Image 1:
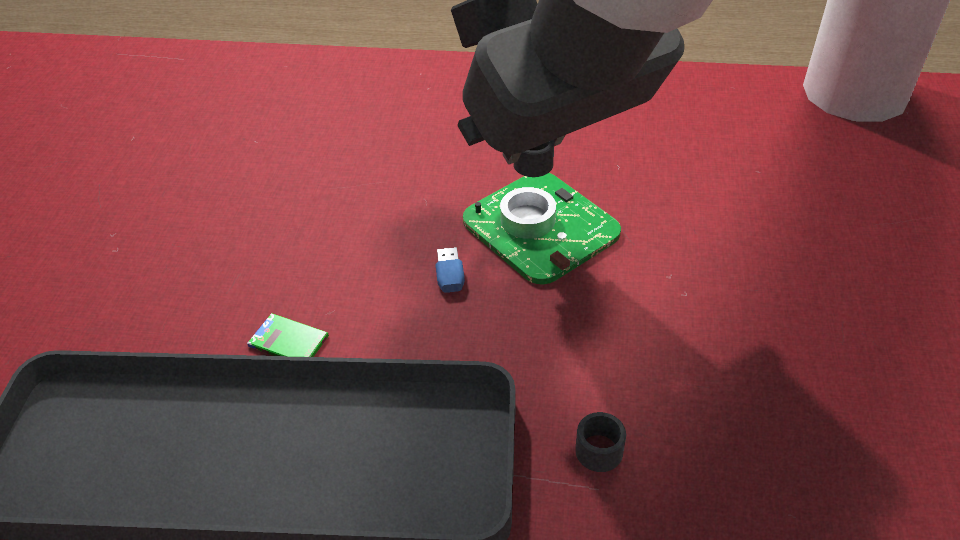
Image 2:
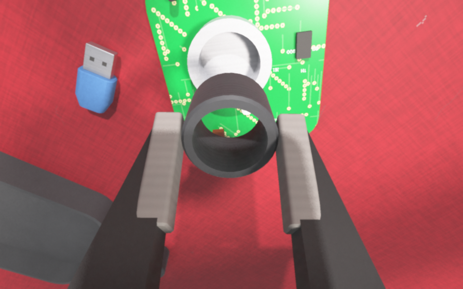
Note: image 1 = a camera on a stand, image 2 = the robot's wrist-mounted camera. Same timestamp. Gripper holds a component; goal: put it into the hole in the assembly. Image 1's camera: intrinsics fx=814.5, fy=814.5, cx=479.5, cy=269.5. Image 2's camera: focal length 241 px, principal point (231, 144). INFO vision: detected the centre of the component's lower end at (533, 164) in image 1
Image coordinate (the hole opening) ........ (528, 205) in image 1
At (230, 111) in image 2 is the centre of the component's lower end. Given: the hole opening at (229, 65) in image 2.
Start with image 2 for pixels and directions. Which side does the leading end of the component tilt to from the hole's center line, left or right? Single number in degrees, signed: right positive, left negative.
0

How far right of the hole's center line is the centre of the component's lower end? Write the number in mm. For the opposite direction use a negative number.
0.5

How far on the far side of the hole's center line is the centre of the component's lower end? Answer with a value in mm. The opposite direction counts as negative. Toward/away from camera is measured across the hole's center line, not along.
4.2
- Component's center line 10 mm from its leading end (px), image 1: (533, 150)
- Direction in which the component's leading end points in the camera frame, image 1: [0.03, 0.70, 0.71]
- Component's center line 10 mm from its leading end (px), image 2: (229, 128)
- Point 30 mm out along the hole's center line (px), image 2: (228, 93)
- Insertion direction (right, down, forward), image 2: [0.00, -0.55, 0.84]
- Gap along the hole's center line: 34.1 mm
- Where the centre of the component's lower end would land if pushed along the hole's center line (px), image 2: (230, 75)
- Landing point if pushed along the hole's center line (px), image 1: (532, 208)
